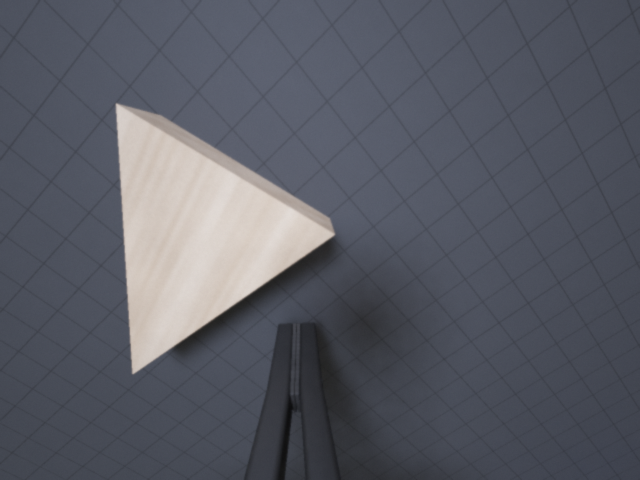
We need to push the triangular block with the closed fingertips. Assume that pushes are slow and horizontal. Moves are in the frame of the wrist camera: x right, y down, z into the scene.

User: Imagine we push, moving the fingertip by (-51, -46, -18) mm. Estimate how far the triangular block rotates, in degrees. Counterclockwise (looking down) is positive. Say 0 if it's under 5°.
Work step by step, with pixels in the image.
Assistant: The push goes from (297, 334) to (159, 228).
In the image, it goes mostly left.
The center of mass is at (208, 241). Projected to the push's height, it's at (212, 237).
The push's line passes below the center of mass.
Pushing left, below the center of mass, turns it clockwise.
Answer: -46

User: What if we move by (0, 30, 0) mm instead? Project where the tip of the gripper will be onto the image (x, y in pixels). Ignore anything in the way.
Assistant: (297, 401)

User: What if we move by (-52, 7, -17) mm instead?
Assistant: (157, 368)
